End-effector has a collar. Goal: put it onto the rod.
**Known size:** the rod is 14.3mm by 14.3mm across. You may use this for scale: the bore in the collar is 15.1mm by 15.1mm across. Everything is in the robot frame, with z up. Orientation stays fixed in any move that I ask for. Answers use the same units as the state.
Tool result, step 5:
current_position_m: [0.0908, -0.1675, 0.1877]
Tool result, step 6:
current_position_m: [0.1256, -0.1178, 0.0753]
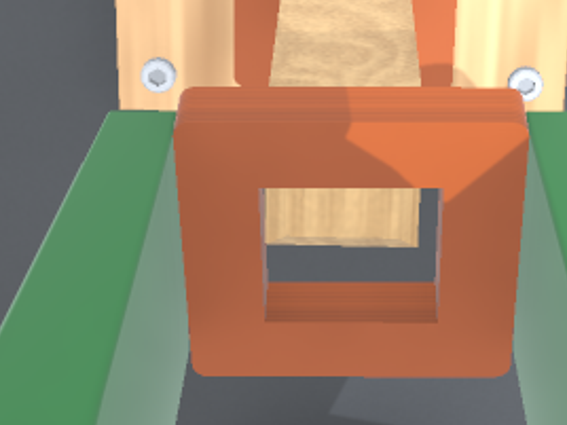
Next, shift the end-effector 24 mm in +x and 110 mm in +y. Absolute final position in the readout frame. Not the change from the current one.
[0.1496, -0.0078, 0.0753]
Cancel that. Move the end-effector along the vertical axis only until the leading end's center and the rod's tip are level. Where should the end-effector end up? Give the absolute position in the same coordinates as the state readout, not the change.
[0.1256, -0.1178, 0.0696]
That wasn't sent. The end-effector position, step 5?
[0.0908, -0.1675, 0.1877]
